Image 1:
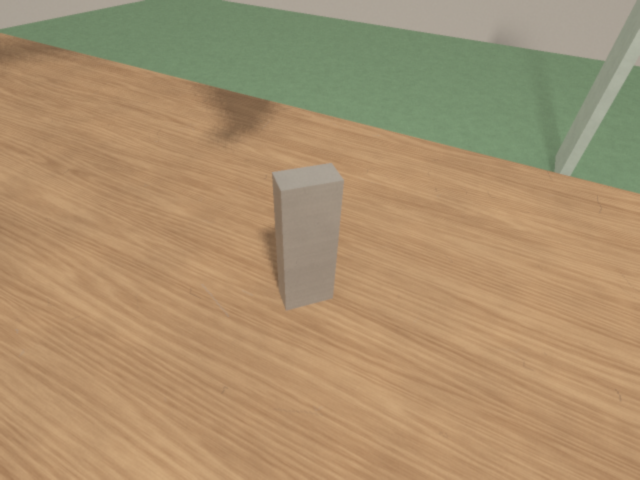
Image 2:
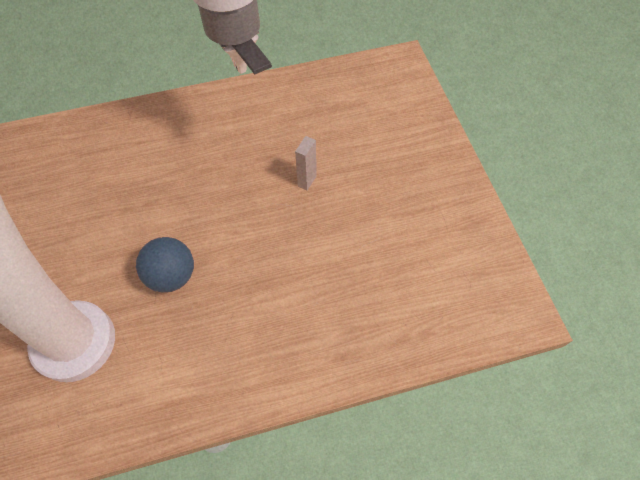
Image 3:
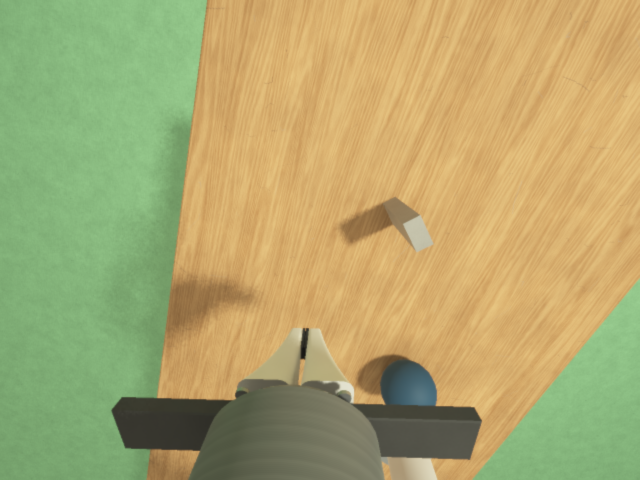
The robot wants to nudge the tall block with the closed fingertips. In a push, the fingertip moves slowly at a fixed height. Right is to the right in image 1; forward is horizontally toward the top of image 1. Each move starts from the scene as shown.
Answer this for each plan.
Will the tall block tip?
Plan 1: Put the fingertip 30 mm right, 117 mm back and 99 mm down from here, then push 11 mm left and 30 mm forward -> Yes
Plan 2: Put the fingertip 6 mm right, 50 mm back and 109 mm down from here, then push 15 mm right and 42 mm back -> Yes
